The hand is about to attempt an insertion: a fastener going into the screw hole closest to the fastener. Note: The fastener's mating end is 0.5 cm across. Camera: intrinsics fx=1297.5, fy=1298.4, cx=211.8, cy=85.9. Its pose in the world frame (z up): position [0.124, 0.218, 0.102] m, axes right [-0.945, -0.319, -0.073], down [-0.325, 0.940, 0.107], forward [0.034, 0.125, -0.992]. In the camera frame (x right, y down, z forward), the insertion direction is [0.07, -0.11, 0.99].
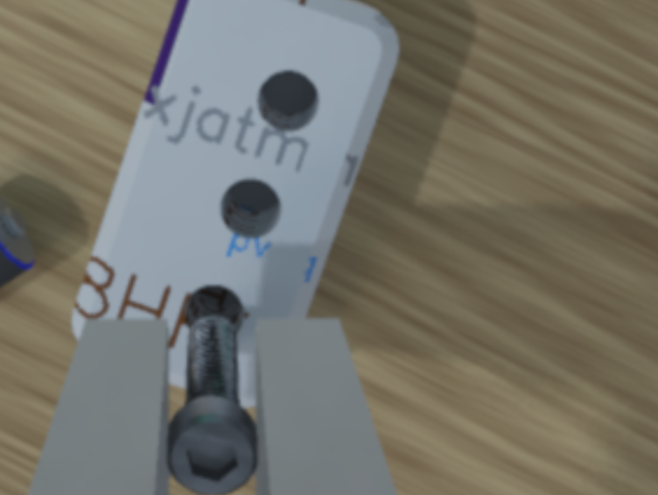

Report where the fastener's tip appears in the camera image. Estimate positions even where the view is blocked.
[212, 337]
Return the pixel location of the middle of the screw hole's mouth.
[214, 313]
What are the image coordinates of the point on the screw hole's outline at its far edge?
[207, 342]
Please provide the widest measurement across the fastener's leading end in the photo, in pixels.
48
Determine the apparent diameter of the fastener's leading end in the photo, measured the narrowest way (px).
44
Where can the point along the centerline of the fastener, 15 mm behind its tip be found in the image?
[212, 415]
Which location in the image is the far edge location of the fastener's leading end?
[206, 359]
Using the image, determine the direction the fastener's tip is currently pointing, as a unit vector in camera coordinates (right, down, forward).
[0.00, -0.27, 0.96]
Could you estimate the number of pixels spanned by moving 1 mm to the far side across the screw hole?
9.7
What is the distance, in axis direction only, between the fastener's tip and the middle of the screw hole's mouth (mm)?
3
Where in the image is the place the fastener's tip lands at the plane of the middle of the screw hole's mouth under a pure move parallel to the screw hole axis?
[214, 330]
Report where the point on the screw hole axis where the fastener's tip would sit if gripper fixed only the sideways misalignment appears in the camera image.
[212, 321]
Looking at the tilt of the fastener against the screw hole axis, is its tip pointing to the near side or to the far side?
Near side
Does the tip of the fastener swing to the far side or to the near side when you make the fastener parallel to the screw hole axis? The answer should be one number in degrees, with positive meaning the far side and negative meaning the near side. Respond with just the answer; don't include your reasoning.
+8.1
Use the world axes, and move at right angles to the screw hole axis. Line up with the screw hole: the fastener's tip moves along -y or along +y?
-y
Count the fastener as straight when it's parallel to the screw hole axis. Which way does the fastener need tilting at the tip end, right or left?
Right
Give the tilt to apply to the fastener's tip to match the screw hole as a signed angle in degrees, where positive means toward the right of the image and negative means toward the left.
+6.2°
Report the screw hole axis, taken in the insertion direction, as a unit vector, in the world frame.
[0.00, 0.00, -1.00]
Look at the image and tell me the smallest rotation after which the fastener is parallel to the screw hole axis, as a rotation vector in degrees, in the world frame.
[8, 7, 0]
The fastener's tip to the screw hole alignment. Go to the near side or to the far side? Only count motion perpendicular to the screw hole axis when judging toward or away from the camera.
Near side
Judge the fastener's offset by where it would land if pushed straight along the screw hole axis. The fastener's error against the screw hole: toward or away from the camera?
Away
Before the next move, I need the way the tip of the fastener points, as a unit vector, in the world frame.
[0.12, -0.13, -0.98]
